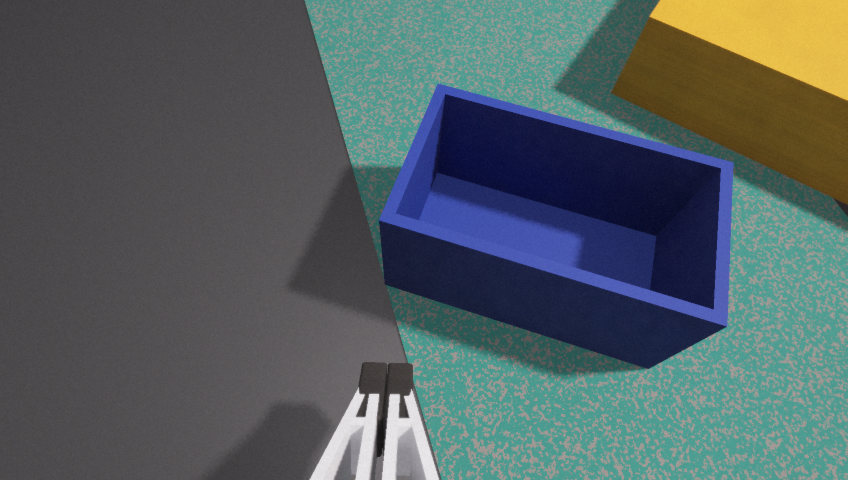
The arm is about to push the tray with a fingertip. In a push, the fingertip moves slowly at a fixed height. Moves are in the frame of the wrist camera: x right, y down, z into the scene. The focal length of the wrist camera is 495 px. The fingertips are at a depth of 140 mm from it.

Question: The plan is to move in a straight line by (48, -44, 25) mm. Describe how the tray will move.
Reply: It slides along with almost no turn.

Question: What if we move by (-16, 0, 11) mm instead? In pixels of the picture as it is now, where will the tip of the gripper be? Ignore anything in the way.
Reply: (339, 370)

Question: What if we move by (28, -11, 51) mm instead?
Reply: (469, 315)

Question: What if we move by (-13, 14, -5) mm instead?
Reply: (339, 437)

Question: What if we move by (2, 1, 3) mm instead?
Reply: (394, 381)

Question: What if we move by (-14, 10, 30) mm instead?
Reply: (354, 384)
